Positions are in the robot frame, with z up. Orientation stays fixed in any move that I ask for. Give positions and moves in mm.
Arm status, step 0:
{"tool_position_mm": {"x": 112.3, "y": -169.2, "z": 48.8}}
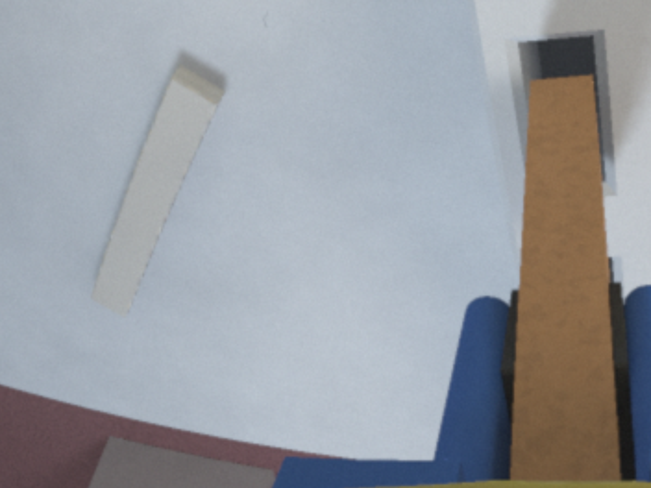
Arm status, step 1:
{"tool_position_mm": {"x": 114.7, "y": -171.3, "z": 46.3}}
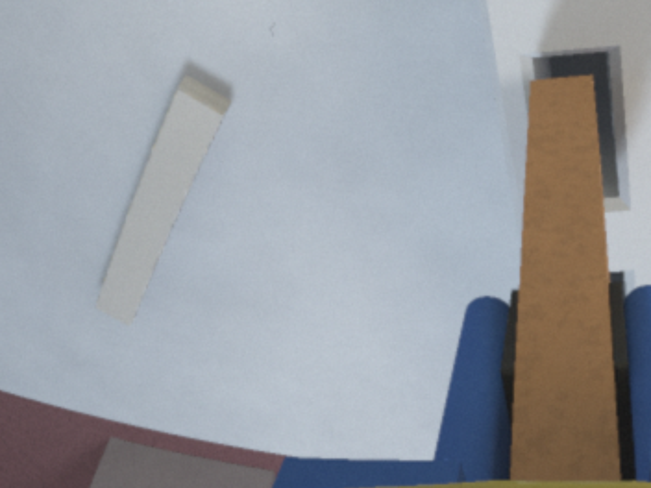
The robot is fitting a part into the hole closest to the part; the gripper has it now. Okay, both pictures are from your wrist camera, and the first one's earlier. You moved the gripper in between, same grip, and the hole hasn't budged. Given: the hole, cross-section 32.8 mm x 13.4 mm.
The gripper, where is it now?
{"x": 114.7, "y": -171.3, "z": 46.3}
